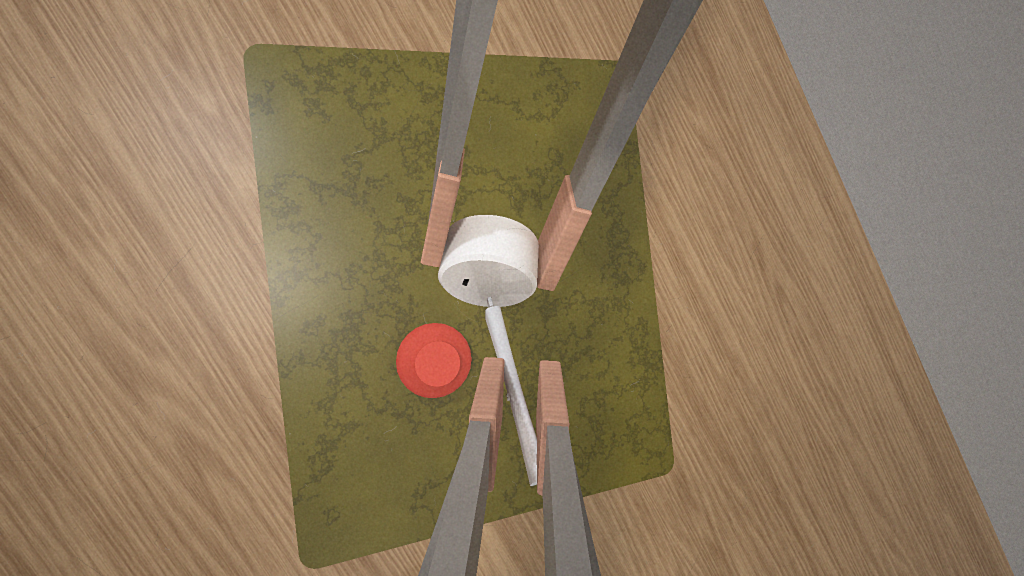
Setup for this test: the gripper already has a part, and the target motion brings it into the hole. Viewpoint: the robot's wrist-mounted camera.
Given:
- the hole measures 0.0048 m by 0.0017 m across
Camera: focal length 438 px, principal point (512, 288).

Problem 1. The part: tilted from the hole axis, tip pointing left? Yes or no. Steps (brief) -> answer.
Tip at (488, 299)
50 mm back along its center line: (533, 458)
If it were straight, that would be at (470, 464)
The difference has a component of 61.6 px right
At about 3.72 px/mm, that's 61.6 / 3.72 = 16.6 mm
Its tail end leans asin(16.6 / 50) = 19° that way, so its tip points left
So: yes
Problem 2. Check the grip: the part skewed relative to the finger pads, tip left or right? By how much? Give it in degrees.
left, 19°
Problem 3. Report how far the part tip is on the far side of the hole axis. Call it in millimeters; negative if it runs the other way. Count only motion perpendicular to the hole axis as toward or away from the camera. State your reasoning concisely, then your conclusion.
Tip at (488, 299), hole at (465, 282)
Gap along the axis ≈ 3.8 mm
Pushed straight in, it lands at (490, 289)
Its miss has a component of 4.2 px away from the camera
Scale that way ≈ 1.53 px/mm
Offset = 4.2 / 1.53 = 2.7 mm
So: 2.7
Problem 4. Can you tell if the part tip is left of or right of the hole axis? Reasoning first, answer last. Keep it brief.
Tip at (488, 299), hole at (465, 282)
Gap along the axis ≈ 3.8 mm
Pushed straight in, it lands at (490, 289)
Its miss has a component of 25.3 px right
Scale that way ≈ 3.1 px/mm
Offset = 25.3 / 3.1 = 8.2 mm
So: right
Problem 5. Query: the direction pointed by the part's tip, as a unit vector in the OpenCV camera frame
[-0.26, -0.84, 0.47]
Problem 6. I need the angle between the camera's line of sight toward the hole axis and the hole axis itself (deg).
60°
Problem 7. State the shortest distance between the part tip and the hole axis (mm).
8.6 mm
